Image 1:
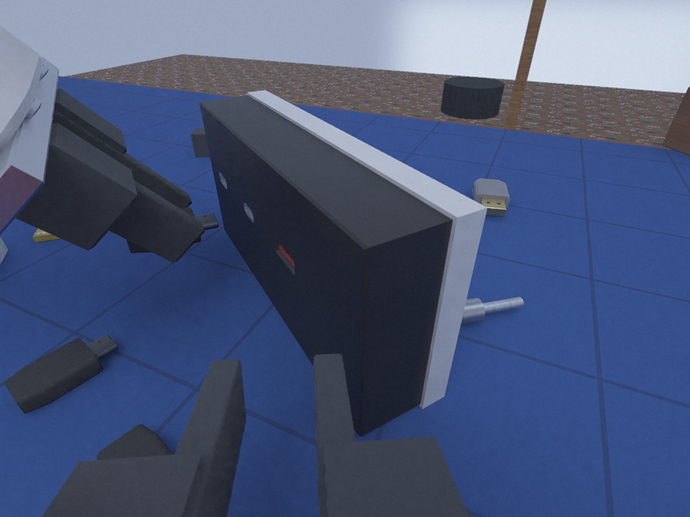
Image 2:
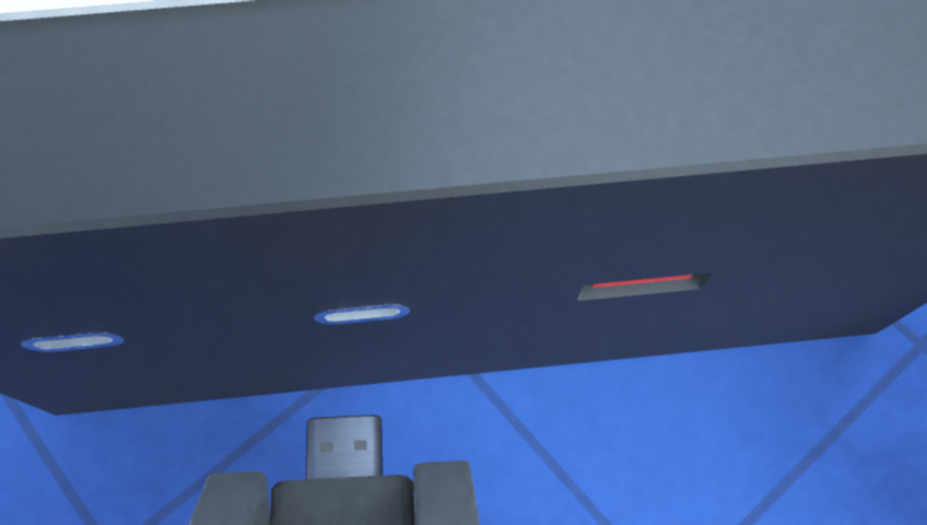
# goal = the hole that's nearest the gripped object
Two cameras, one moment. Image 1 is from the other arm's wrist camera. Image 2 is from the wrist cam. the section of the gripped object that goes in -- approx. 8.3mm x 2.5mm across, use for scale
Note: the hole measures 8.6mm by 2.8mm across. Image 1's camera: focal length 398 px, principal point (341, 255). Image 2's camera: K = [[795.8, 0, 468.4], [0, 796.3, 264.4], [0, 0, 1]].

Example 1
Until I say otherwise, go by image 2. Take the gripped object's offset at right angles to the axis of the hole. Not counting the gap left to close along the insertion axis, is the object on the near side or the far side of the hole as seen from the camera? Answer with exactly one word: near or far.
far
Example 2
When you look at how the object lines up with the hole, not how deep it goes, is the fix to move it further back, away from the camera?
No
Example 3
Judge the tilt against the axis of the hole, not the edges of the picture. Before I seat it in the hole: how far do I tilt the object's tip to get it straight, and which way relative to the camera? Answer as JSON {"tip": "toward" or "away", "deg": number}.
{"tip": "toward", "deg": 2}
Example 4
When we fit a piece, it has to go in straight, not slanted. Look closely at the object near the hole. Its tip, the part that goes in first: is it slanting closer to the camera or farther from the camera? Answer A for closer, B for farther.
B
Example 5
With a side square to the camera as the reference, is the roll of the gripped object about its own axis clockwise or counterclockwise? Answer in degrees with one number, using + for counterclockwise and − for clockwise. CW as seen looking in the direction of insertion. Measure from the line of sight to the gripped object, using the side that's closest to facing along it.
5
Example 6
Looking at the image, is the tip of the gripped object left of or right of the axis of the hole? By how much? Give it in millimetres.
left, 2.6 mm
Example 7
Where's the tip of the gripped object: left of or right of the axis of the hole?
left
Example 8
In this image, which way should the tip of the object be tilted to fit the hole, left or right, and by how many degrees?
Left, 2 degrees
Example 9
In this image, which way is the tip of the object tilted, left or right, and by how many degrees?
Right, 2 degrees
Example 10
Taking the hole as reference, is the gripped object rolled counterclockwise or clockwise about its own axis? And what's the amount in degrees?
clockwise, 4 deg
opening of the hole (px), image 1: (248, 212)
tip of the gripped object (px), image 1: (216, 220)
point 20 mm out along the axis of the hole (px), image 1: (193, 226)
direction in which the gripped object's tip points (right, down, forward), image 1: [0.88, -0.23, 0.40]
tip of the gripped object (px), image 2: (344, 418)
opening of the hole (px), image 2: (362, 314)
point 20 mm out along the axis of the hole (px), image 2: (372, 493)
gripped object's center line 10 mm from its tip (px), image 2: (344, 511)
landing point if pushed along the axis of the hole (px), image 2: (340, 319)
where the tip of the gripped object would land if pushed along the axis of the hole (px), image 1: (246, 212)
